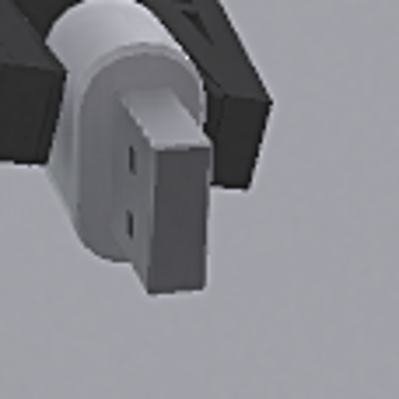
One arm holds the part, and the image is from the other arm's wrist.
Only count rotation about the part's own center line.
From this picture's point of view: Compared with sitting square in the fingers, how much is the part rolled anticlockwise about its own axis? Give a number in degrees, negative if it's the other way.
+13

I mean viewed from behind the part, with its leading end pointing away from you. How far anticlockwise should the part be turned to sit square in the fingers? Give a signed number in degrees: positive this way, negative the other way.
+13
